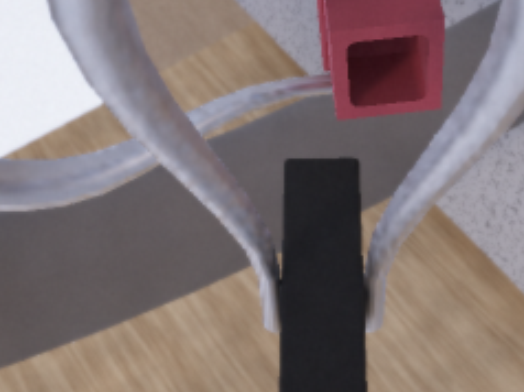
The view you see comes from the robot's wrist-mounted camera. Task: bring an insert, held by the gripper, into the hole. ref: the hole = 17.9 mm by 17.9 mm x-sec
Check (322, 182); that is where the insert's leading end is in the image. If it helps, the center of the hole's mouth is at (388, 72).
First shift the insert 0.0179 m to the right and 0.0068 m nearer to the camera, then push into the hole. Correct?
Not yet. Swing the insert's rear end 5 degrees to the right, pivoting on its tip. Roll it 3 degrees anticlockwise, as seen from its rear end. Then make that move, and push it straight in.
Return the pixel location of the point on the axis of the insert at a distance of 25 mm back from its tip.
(322, 275)
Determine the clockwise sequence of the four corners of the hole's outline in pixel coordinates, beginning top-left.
(346, 43), (429, 33), (427, 99), (350, 108)
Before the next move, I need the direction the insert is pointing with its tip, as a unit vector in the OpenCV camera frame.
[-0.02, -0.85, 0.53]
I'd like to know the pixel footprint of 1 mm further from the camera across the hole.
3.6
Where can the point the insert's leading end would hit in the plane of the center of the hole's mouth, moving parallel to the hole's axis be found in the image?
(313, 109)
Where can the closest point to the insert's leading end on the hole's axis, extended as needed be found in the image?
(402, 145)
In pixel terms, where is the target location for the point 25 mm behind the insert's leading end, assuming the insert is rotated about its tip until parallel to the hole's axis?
(333, 273)
